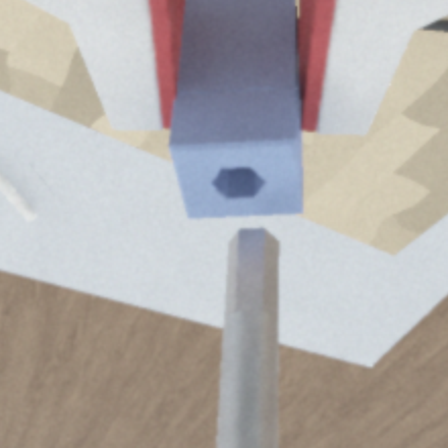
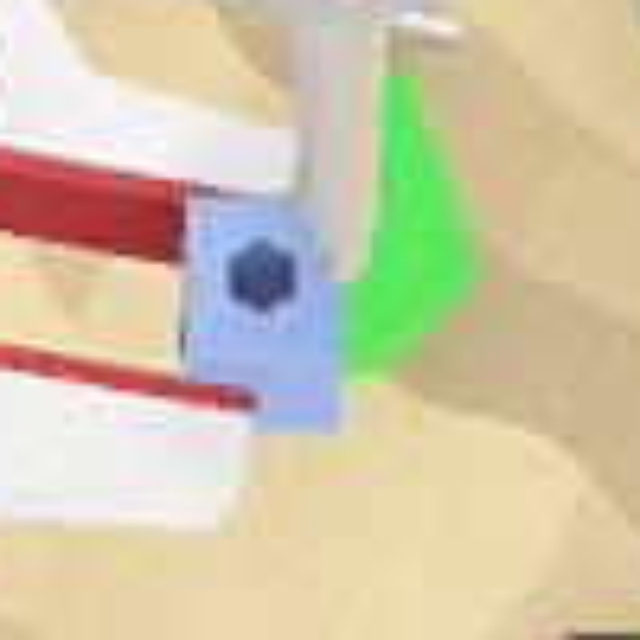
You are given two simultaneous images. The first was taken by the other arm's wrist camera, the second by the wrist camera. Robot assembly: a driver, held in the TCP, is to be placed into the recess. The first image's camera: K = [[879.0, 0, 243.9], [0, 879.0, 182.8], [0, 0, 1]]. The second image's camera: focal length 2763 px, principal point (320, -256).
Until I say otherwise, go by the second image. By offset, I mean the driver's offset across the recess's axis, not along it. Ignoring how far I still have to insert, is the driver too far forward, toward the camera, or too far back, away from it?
It's too far back.

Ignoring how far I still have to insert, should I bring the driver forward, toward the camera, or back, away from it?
I should bring it forward.

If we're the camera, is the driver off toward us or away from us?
away from us

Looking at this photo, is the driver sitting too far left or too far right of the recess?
It's sitting too far right.
